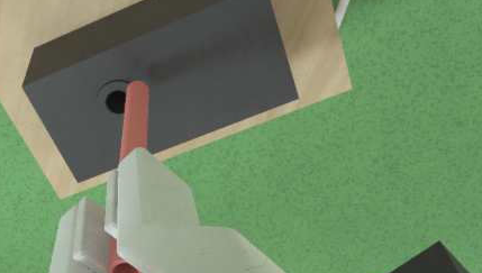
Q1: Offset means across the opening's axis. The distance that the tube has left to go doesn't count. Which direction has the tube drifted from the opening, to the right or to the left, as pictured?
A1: It has drifted to the right.
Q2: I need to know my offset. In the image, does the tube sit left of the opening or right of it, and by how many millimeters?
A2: Right of it, 5.3 mm
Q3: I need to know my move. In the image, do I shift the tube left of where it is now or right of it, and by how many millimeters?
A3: Left of it, 5.3 mm
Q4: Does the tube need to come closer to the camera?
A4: No.
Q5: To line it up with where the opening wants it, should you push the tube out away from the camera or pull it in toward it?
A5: Push out
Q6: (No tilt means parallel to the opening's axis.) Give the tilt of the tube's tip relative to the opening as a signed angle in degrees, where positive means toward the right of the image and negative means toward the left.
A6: +2.1°
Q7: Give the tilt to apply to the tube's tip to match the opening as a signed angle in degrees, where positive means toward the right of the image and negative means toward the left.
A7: -2.1°
